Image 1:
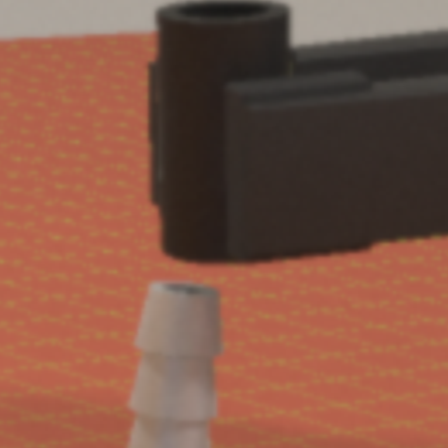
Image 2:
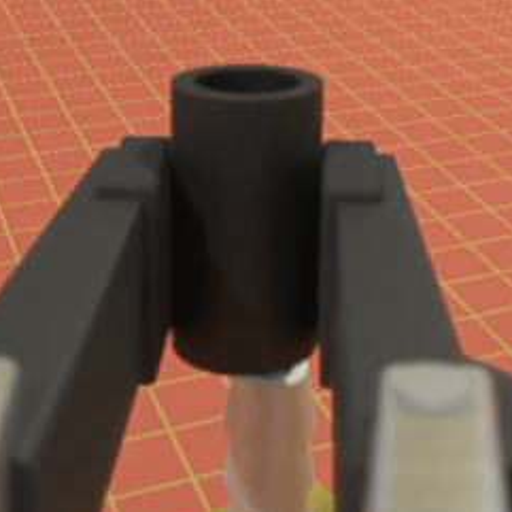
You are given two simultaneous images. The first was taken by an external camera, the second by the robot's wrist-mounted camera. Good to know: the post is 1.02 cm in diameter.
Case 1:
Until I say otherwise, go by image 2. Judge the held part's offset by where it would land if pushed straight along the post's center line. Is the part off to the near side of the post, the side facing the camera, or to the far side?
near
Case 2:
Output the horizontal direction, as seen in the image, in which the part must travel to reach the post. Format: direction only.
right
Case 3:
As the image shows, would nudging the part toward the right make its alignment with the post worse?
No
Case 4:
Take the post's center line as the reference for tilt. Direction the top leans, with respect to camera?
Away from the camera.
